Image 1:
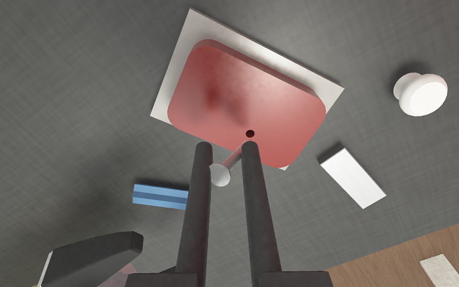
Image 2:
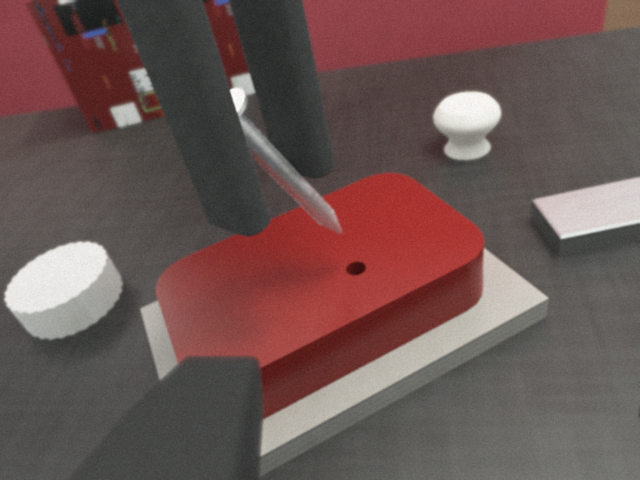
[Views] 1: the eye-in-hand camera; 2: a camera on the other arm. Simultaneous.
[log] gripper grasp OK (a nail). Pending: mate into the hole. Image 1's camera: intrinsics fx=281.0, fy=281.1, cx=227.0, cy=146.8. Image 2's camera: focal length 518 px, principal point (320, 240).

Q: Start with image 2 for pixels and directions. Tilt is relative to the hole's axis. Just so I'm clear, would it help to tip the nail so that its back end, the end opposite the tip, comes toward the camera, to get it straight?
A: No
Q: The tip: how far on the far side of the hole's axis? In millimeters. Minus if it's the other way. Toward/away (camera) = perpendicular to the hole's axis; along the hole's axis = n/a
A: +2
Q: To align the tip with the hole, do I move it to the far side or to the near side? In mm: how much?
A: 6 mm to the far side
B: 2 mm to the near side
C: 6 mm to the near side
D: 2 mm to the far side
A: B
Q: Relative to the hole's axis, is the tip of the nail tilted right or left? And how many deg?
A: 22 deg right
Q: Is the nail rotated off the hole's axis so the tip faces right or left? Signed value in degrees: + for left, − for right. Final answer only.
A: -22
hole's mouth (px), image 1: (250, 133)
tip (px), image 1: (251, 139)
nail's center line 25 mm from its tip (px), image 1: (237, 154)
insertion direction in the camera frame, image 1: [-0.01, -0.53, 0.85]
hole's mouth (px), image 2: (355, 268)
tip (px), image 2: (341, 232)
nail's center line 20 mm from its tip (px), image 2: (301, 191)
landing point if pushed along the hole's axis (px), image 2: (348, 265)
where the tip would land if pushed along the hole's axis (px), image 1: (250, 130)
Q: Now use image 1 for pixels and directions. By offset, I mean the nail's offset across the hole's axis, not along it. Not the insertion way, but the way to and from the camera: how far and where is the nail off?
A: 3 mm too close to the camera
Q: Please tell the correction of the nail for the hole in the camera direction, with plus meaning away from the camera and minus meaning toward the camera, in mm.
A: +3 mm
